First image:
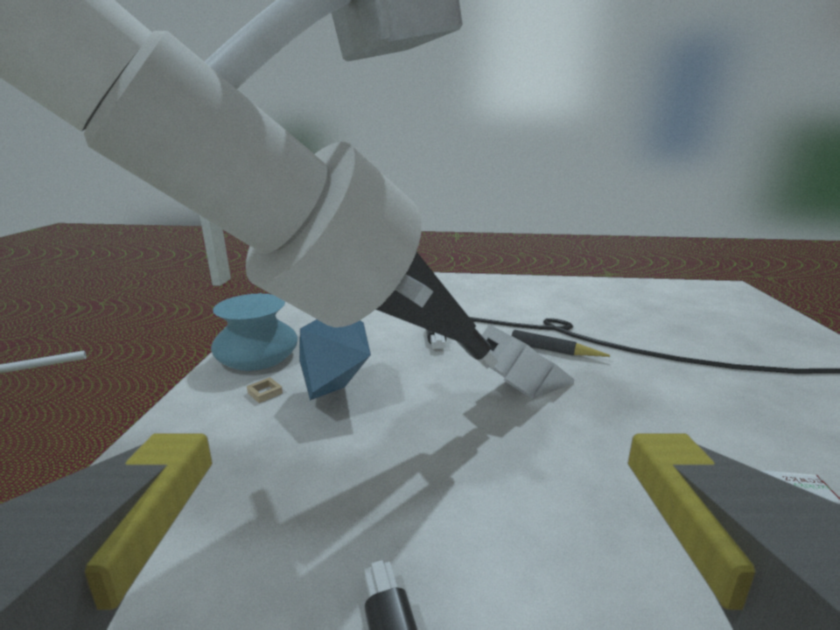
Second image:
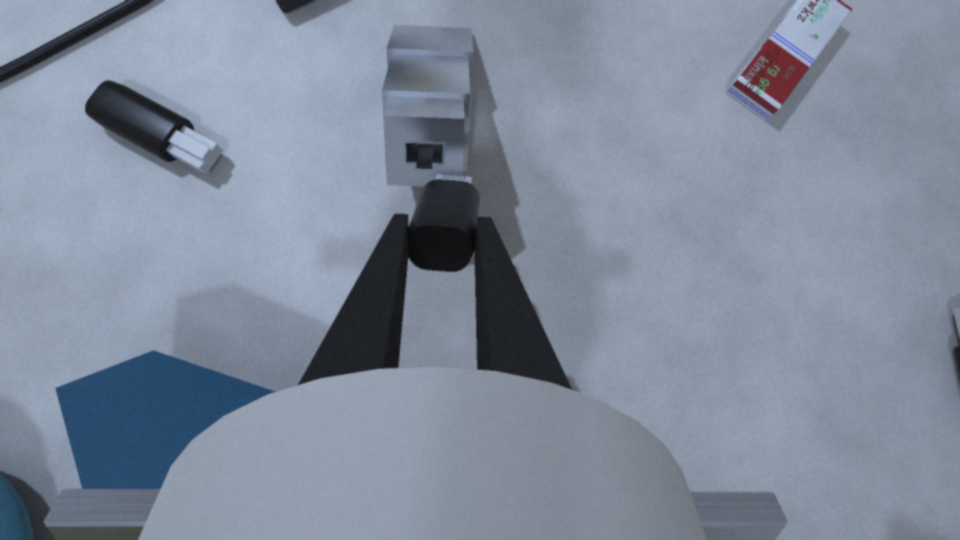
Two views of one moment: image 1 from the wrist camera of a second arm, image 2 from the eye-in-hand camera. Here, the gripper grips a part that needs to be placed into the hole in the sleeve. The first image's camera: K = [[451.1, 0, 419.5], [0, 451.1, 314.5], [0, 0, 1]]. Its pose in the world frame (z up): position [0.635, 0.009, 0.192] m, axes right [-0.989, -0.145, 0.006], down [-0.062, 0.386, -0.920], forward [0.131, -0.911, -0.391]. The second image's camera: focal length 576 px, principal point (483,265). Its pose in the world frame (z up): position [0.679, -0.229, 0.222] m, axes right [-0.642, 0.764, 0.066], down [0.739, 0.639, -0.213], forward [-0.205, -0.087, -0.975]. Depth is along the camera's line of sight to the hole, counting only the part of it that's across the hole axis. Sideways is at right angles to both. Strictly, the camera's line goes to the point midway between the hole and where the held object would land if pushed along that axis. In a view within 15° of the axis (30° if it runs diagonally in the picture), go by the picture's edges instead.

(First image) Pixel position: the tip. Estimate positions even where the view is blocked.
(490,362)

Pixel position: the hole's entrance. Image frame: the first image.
(490,344)

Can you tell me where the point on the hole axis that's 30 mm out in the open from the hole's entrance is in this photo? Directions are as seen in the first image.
(466,326)

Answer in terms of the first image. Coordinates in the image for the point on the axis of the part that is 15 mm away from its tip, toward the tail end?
(479,349)

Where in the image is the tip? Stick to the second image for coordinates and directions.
(453,184)

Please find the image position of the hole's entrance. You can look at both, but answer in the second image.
(424,153)

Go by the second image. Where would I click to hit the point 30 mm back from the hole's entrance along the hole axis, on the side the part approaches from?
(419,201)

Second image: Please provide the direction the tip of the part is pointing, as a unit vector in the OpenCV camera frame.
[0.03, -0.46, 0.89]

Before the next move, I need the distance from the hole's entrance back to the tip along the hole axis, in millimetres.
1.1

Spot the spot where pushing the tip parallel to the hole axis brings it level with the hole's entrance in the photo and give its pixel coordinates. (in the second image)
(453,183)

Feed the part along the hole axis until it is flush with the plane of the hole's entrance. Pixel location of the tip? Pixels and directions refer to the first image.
(491,362)

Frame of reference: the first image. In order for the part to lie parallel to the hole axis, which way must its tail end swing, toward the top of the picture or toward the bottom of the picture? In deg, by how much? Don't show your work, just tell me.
9° down

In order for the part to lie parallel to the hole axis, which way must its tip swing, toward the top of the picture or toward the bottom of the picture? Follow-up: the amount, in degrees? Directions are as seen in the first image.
9° up

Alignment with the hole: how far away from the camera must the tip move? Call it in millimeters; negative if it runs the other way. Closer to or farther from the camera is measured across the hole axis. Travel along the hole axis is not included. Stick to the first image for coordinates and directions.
10.3

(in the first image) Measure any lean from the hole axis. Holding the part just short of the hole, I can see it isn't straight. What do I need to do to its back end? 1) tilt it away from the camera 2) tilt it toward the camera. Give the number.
2

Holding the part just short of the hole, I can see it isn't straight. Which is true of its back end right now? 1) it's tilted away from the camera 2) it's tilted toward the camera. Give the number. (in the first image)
1

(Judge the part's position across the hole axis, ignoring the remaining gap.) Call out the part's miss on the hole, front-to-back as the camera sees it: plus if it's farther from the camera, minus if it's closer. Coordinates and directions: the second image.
+10.3 mm

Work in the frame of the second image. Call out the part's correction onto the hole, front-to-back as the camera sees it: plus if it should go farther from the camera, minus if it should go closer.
-10.3 mm

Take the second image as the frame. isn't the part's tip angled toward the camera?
no

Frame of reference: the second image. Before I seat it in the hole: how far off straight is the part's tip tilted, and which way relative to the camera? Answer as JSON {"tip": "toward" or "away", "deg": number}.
{"tip": "away", "deg": 10}
